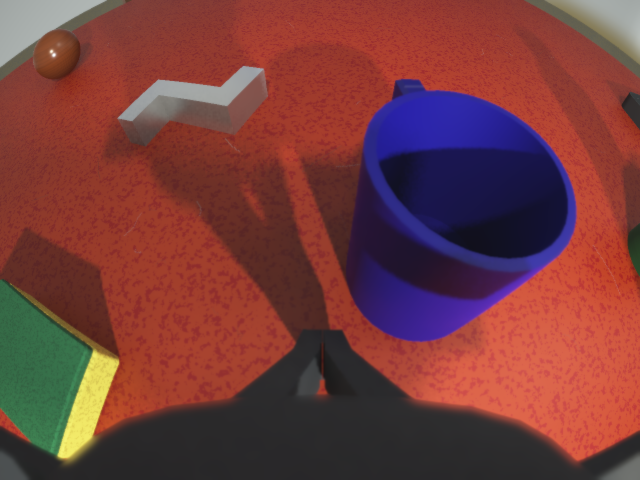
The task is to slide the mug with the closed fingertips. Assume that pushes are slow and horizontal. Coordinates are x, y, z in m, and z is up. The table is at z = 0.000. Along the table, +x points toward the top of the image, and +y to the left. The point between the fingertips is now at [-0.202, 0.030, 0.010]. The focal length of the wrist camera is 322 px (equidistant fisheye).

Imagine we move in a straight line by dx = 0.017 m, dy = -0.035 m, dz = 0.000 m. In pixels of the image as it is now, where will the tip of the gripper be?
[401, 306]

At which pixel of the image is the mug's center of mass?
[433, 224]

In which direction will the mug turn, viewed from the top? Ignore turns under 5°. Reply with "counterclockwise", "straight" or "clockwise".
counterclockwise

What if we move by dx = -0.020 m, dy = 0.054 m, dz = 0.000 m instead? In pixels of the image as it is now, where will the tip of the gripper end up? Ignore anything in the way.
[193, 386]

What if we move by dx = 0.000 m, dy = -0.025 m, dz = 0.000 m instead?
[381, 345]

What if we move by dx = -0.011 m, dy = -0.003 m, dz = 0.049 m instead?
[333, 353]

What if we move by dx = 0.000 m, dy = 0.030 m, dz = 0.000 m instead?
[249, 345]

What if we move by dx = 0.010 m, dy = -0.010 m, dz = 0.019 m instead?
[349, 310]

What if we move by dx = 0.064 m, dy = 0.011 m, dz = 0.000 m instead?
[299, 216]
